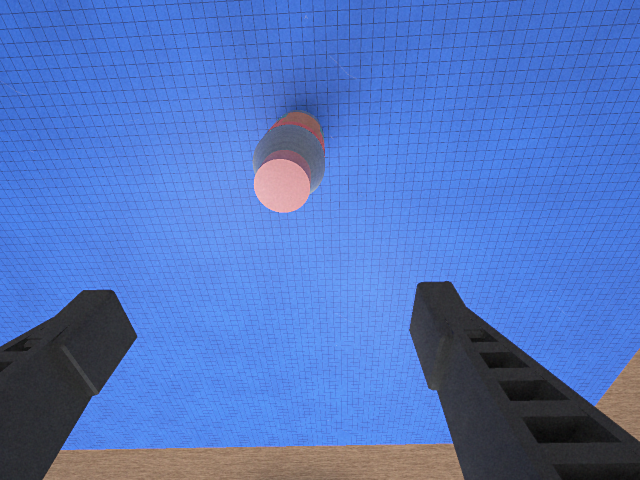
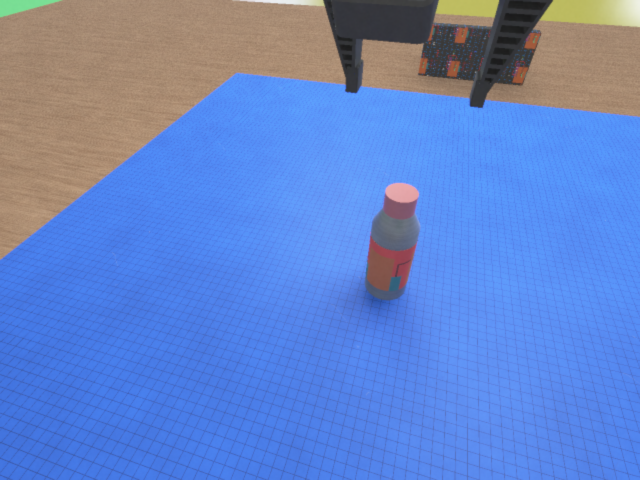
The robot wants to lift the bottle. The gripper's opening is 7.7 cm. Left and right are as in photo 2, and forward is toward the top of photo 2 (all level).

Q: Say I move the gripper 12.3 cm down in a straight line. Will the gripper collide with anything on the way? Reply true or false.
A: false
